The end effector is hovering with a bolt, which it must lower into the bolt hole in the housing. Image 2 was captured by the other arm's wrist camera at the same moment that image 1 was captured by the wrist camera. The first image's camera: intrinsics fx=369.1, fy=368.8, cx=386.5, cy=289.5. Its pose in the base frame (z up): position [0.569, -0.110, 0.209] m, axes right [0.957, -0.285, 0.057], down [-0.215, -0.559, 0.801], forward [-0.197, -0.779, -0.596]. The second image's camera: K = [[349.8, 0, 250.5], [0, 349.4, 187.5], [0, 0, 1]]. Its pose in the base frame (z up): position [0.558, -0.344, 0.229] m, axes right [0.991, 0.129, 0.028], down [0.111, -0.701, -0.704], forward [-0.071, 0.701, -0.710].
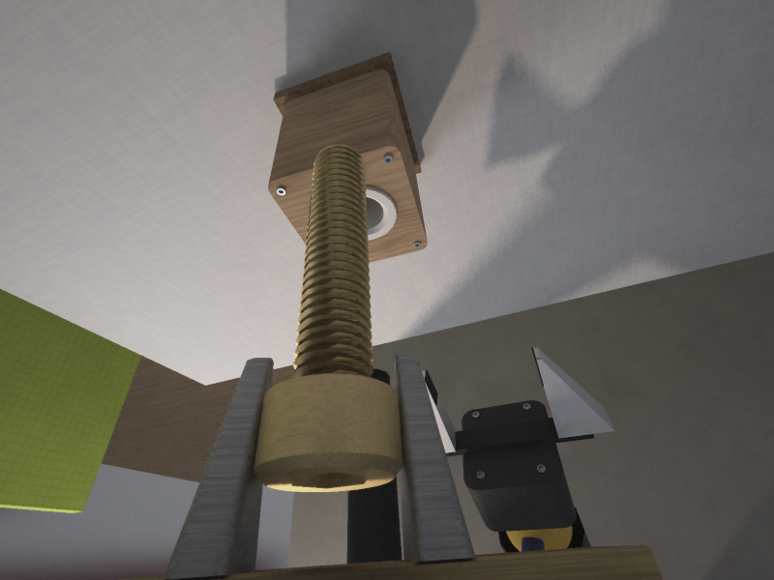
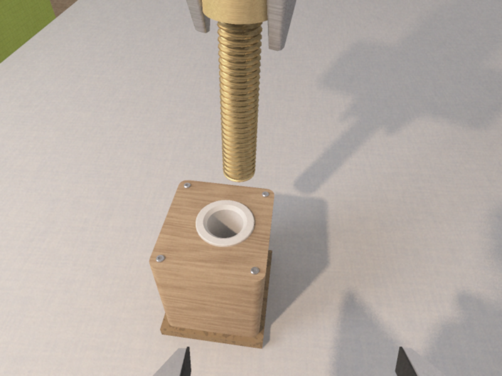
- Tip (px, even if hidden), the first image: (339, 166)
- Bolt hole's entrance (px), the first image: (362, 216)
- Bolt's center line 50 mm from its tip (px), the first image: (336, 265)
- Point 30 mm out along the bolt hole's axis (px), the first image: (363, 265)
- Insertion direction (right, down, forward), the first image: [-0.06, -0.80, 0.60]
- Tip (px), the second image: (239, 171)
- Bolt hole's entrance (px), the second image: (225, 221)
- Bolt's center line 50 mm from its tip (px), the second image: (239, 98)
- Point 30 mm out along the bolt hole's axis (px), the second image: (223, 182)
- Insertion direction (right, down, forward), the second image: [-0.03, 0.70, 0.71]
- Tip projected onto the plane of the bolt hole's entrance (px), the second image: (239, 180)
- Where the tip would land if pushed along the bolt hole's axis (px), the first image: (340, 155)
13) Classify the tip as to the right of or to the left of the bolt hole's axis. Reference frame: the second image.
Right
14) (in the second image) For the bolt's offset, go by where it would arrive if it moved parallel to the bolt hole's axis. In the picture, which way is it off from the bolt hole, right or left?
right
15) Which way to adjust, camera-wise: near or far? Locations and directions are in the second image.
Near.
